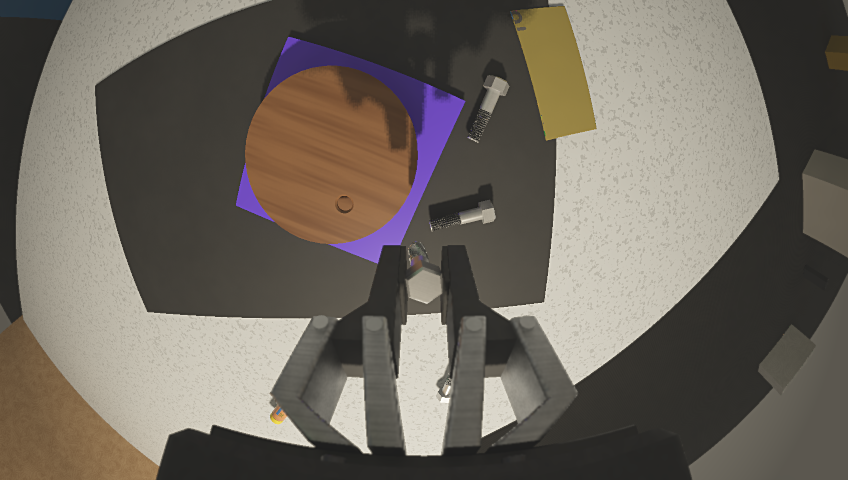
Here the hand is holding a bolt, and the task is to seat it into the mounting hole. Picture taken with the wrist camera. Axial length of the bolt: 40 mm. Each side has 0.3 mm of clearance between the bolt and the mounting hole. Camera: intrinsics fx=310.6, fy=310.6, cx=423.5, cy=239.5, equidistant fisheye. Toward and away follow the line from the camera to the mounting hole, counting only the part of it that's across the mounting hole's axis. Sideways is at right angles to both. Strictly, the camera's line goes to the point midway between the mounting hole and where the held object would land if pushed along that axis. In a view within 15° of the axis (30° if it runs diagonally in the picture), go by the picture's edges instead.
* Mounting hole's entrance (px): [344, 204]
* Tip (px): [416, 249]
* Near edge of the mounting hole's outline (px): [346, 196]
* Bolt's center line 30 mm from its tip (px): [422, 275]
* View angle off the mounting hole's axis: 19°
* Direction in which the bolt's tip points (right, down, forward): [-0.09, -0.29, 0.95]
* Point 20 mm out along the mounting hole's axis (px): [335, 214]
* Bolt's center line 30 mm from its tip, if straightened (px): [417, 280]
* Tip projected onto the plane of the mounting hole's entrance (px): [416, 231]
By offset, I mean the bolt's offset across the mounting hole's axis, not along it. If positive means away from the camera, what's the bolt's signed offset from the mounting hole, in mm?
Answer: +1 mm
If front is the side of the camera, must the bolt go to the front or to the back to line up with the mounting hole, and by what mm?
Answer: To the front, 1 mm.
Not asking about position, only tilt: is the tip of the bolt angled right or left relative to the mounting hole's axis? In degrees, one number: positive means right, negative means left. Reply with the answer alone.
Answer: -2
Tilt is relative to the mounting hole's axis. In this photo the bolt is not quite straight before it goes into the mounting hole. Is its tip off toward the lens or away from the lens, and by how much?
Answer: Away from the lens, 5°
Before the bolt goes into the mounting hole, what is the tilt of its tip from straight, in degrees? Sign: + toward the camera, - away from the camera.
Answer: -5°
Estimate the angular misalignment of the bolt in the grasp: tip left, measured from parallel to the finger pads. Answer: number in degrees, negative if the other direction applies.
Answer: 5
